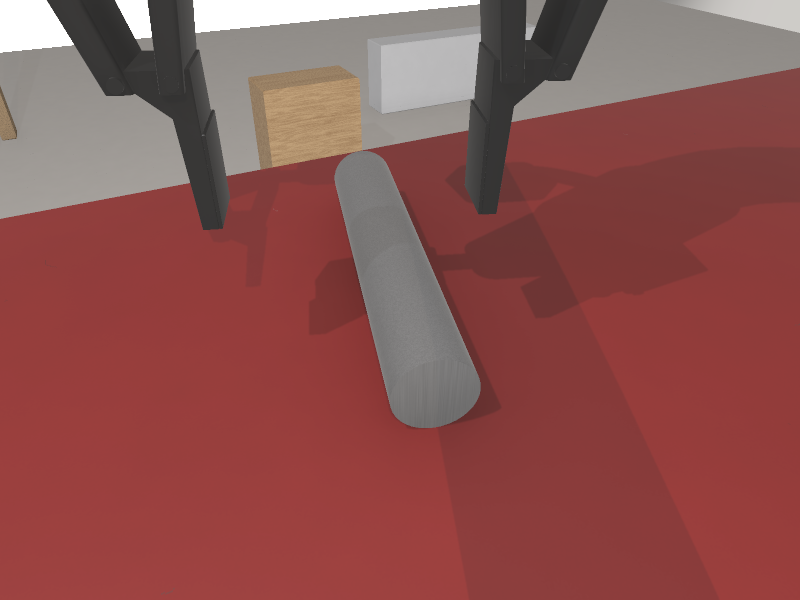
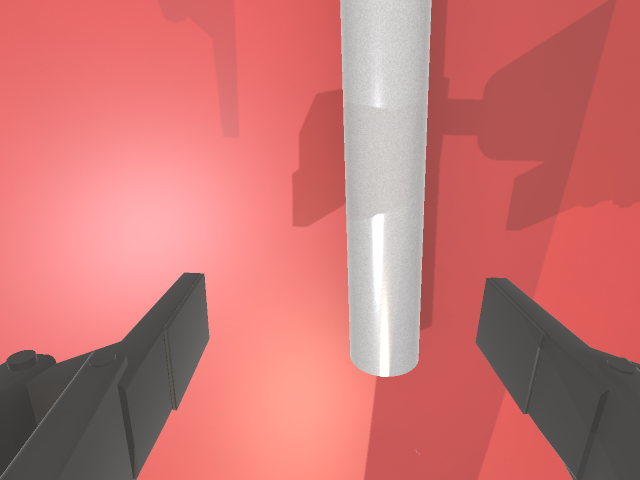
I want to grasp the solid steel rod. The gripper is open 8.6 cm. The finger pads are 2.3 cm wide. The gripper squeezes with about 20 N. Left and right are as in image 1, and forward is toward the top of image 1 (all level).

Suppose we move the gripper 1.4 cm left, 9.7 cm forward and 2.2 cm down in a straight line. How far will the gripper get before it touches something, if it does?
All the way
